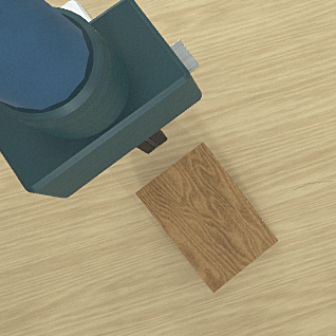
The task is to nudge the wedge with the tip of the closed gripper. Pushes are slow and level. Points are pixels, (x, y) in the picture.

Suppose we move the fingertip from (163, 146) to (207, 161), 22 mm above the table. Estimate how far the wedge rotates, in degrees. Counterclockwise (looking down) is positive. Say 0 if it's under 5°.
-18

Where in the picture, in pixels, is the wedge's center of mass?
(199, 204)

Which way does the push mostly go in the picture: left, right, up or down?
right
